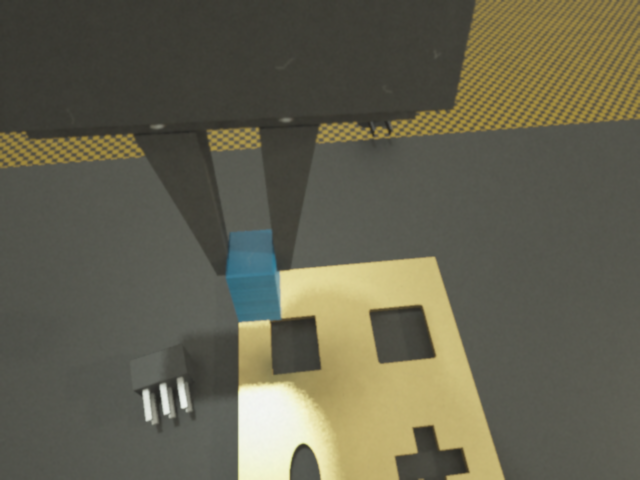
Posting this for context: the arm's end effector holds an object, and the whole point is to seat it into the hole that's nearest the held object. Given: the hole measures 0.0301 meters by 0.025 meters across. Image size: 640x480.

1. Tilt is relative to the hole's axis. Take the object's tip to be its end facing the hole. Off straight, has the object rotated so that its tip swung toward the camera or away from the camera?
Toward the camera

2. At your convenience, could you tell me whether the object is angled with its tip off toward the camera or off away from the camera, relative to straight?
Toward

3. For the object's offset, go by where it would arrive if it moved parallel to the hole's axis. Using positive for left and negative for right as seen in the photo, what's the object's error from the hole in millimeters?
+12 mm

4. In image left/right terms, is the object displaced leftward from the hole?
Yes

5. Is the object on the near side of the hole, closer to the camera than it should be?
No
